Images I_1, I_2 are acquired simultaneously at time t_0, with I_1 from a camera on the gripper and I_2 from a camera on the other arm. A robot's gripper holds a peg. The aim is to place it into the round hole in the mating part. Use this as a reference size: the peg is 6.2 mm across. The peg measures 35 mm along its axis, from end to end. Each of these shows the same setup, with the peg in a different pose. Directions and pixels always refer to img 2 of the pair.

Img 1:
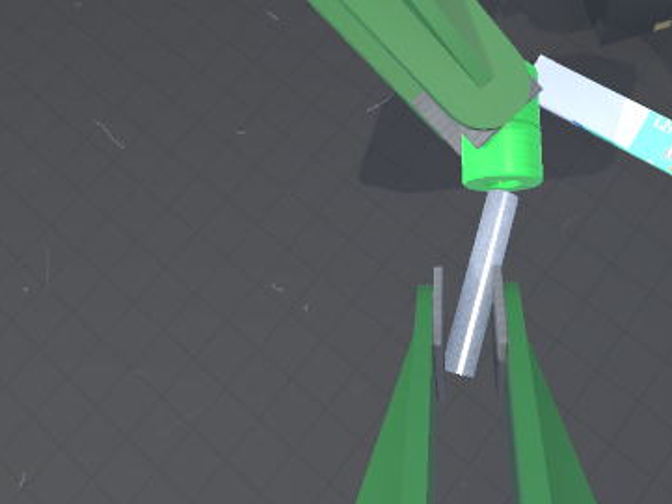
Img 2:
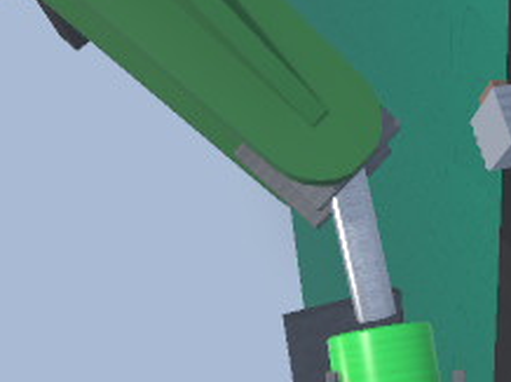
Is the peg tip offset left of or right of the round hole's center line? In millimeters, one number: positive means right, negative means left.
-0.1
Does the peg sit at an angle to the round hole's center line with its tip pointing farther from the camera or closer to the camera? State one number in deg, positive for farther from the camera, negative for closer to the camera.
17
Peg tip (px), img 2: [376, 315]
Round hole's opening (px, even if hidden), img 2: [379, 330]

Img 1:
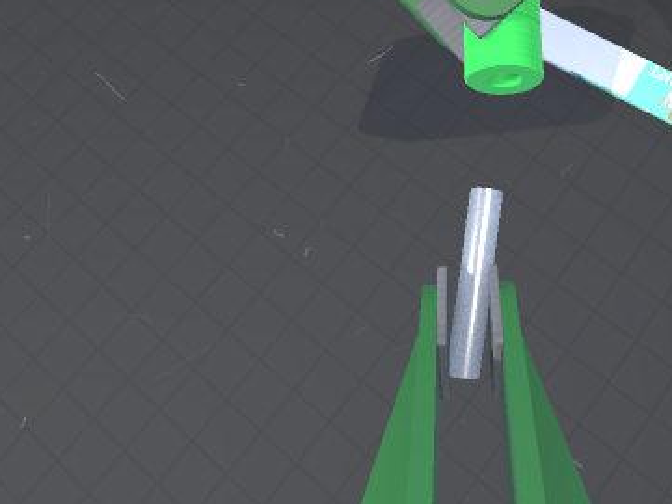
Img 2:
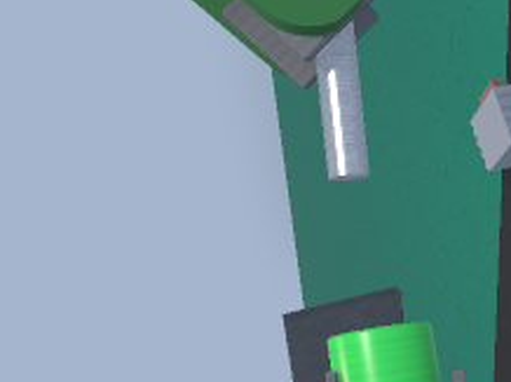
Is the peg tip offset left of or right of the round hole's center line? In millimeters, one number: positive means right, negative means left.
-0.9
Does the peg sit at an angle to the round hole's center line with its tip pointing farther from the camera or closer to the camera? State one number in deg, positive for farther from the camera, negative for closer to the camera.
9
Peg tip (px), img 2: [349, 177]
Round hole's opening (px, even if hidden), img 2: [379, 330]
